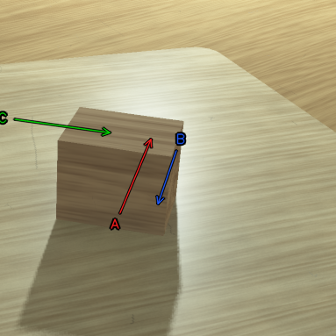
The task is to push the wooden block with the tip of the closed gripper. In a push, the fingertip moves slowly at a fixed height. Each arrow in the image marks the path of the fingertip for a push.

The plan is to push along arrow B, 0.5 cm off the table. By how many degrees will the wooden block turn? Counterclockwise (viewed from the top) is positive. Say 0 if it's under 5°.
-51
